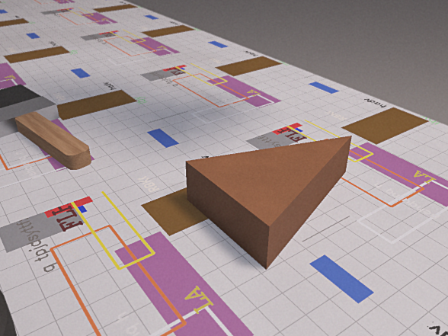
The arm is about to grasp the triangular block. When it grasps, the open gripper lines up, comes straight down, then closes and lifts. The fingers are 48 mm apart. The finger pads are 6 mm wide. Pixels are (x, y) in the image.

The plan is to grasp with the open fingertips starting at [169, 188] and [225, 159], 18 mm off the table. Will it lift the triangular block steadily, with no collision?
No
